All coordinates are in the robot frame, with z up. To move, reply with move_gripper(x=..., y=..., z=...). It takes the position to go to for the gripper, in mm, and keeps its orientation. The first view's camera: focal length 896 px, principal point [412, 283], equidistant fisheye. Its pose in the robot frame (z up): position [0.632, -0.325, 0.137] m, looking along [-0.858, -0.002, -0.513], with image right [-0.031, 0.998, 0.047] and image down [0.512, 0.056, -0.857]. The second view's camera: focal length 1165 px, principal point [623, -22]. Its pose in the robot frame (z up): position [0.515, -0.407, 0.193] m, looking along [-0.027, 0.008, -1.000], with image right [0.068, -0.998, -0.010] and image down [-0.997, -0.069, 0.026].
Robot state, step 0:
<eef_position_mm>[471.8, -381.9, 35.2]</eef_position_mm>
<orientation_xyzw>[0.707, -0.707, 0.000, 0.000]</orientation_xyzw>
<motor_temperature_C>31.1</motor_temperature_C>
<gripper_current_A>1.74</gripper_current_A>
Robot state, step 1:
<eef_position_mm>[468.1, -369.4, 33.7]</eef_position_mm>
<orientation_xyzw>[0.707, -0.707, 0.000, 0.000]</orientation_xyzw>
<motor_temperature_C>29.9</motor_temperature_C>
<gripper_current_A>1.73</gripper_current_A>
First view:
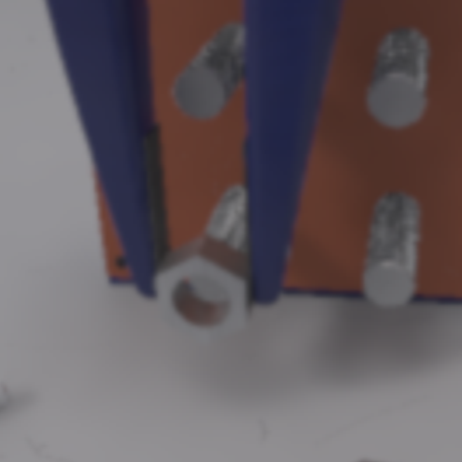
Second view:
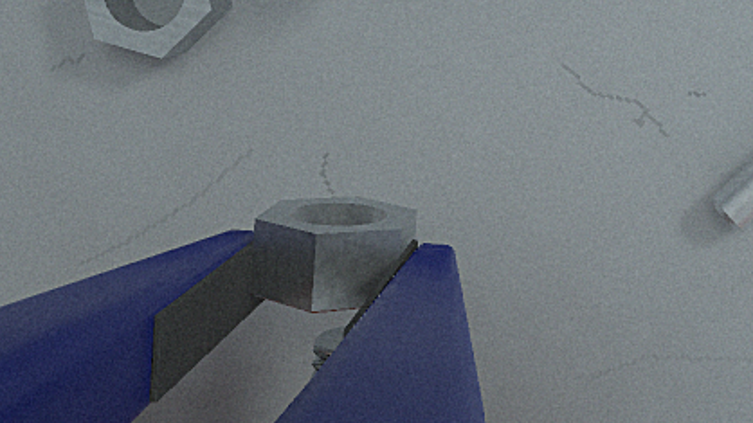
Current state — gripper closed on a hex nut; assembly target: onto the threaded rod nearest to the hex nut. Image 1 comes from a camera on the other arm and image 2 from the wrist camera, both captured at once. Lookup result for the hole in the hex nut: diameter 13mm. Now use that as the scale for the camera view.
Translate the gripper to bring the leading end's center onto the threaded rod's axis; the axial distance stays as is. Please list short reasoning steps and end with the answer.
Now at [468.1, -369.4, 33.7]
Move by [0.0, -2.4, -4.9]
x: 468.1 + 0.0 = 468.1
y: -369.4 - 2.4 = -371.8
z: 33.7 - 4.9 = 28.8
So: move_gripper(x=468.1, y=-371.8, z=28.8)
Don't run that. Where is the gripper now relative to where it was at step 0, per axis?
[-3.7, 12.5, -1.5]
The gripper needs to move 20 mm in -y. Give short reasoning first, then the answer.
Now at [468.1, -369.4, 33.7]
Move by [0.0, -20.0, 0.0]
x: 468.1 + 0.0 = 468.1
y: -369.4 - 20.0 = -389.4
z: 33.7 + 0.0 = 33.7
So: move_gripper(x=468.1, y=-389.4, z=33.7)
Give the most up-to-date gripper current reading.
1.73 A
